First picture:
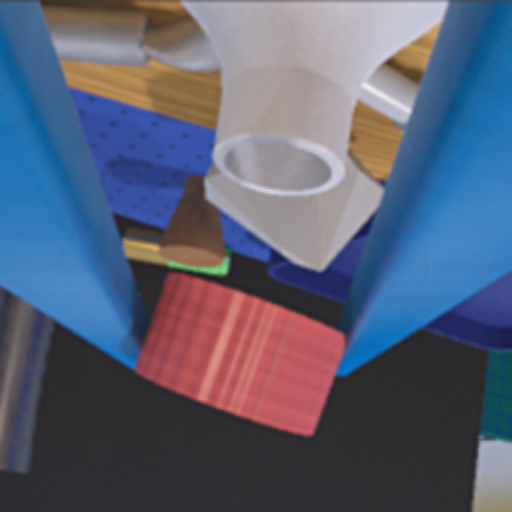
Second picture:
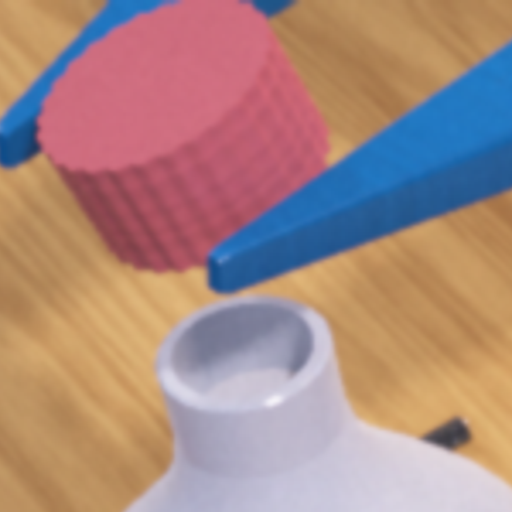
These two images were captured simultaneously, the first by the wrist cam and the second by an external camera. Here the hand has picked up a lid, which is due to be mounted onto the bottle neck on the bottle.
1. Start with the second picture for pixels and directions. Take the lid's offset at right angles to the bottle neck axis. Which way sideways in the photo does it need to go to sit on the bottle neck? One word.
left
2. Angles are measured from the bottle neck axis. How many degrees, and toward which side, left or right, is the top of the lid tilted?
15 degrees, left
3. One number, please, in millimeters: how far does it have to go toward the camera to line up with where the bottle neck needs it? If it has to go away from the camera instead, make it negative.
+1 mm
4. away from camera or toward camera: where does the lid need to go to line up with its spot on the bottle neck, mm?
toward camera, 1 mm
